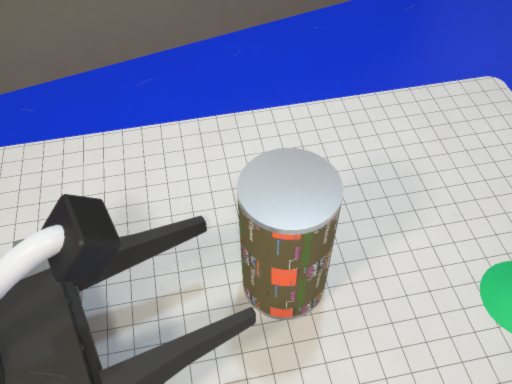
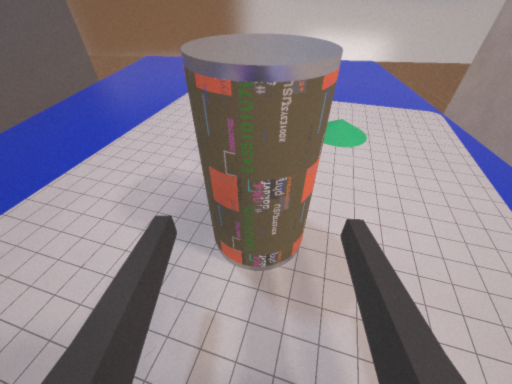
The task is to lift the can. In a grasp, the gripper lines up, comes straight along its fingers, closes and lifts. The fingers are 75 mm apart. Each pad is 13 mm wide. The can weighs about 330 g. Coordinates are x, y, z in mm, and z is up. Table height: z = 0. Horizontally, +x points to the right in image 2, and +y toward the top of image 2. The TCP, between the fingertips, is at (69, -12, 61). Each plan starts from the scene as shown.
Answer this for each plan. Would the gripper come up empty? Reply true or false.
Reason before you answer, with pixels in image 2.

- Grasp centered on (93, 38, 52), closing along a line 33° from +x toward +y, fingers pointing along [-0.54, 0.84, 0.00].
Open fingertips: (243, 194) and (337, 156)
Their height above the table: 52 mm
Way in: a finger hits the can at (262, 223).
Answer: true

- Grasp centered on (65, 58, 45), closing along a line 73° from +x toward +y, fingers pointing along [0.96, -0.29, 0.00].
Open fingertips: (232, 198) and (265, 139)
Their height above the table: 45 mm
Way in: a finger hits the can at (206, 186).
Answer: true

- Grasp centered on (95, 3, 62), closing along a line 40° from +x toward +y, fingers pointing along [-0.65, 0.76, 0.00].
Open fingertips: (251, 241) and (353, 171)
Their height above the table: 62 mm
Way in: clear.
Between the pads: nothing. They close 6 mm short of it.
Answer: true
